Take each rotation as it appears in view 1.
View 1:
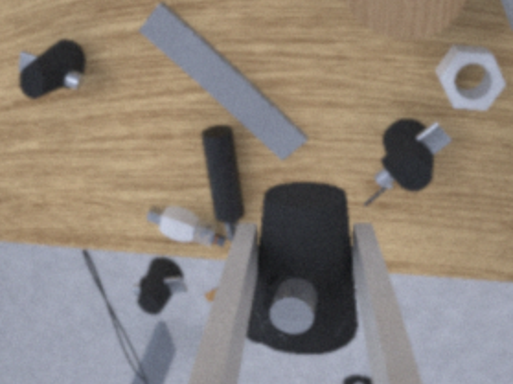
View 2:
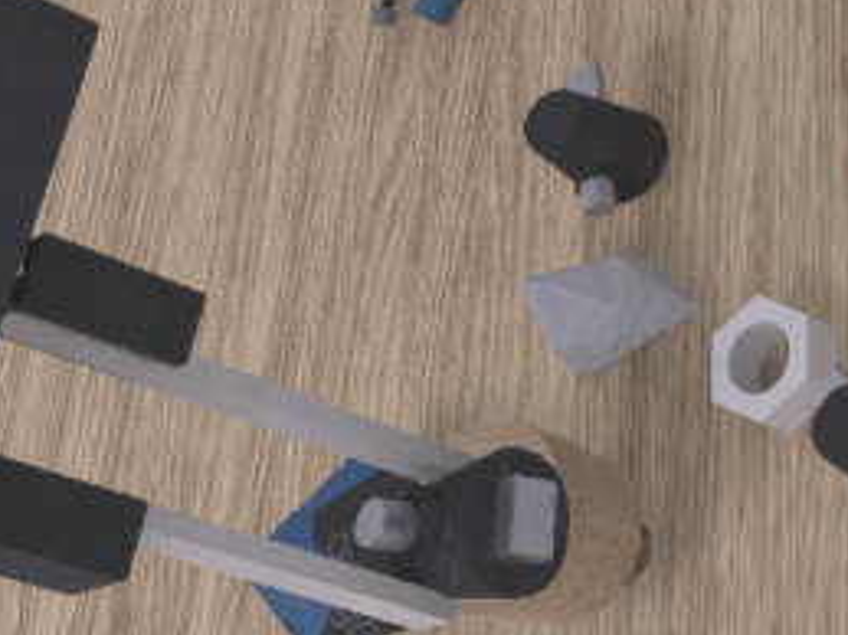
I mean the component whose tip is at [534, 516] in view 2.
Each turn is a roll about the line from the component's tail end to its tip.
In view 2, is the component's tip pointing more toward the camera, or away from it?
toward
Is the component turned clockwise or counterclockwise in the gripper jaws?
clockwise
